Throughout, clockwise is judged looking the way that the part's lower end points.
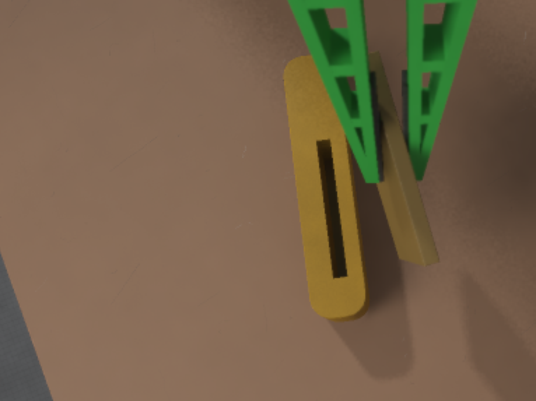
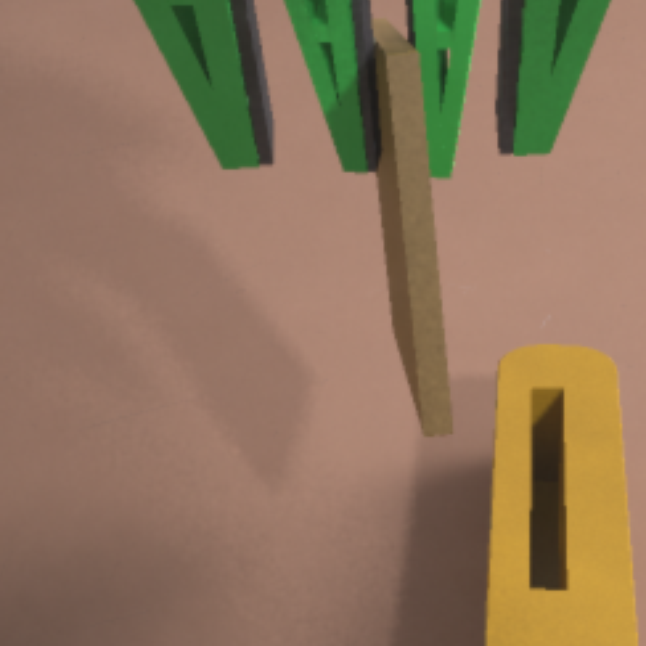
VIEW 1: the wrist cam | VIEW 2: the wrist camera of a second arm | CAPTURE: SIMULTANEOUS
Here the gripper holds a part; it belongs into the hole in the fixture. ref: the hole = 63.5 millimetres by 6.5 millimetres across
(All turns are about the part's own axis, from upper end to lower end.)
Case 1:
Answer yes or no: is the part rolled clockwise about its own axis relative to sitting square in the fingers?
no
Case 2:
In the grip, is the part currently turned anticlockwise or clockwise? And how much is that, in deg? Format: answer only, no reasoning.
14° anticlockwise
